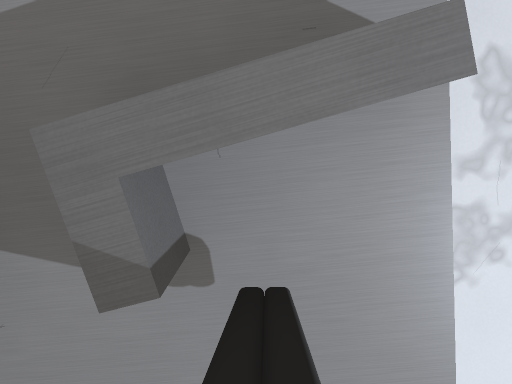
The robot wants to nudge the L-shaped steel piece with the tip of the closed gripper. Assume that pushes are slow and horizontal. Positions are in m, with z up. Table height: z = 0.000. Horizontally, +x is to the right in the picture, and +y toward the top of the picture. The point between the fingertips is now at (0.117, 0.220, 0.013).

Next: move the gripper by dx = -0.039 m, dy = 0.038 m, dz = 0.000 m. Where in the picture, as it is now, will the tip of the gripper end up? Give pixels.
(117, 173)

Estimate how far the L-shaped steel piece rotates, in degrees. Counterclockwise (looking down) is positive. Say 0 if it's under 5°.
-31
